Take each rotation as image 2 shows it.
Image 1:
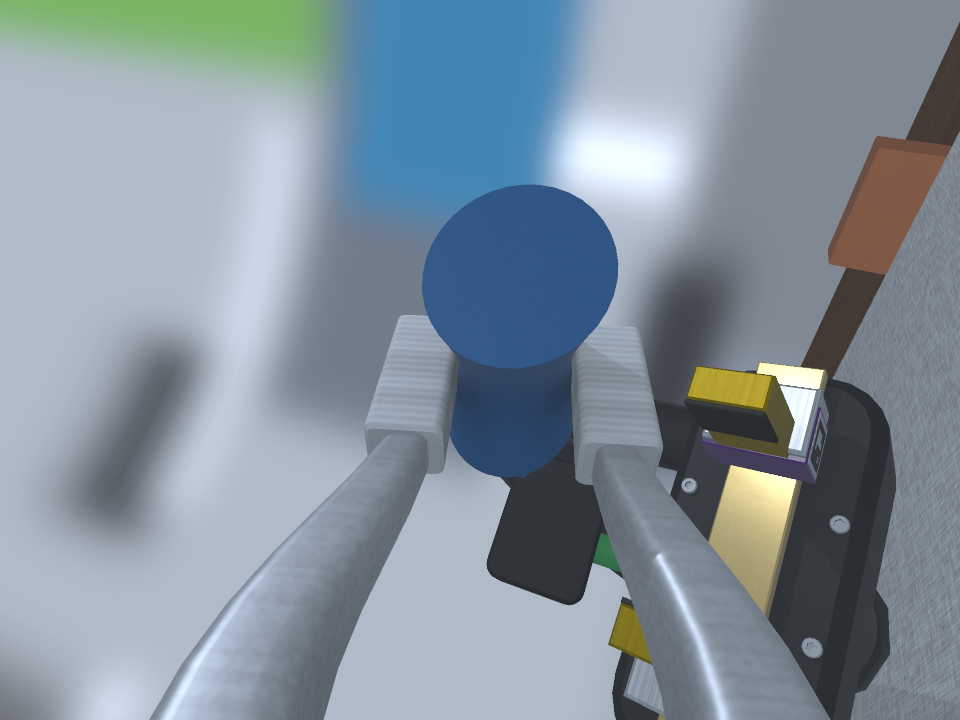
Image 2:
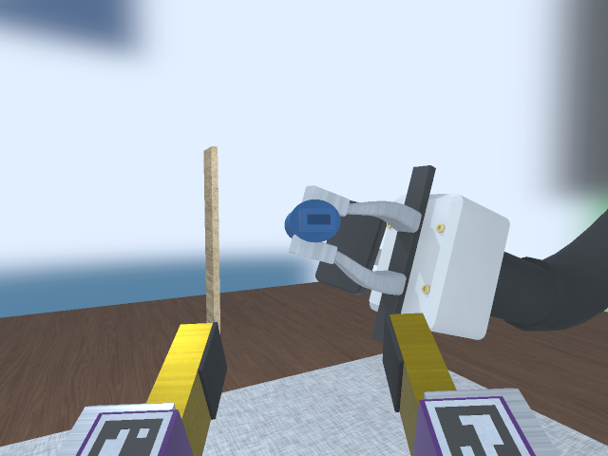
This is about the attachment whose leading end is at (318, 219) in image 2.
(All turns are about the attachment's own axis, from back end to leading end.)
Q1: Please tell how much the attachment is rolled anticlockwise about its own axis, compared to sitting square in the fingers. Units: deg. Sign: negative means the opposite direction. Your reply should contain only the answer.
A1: 16
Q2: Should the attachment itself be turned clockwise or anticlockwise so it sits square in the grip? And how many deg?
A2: Clockwise, 16°
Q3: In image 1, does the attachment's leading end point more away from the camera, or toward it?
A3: Away
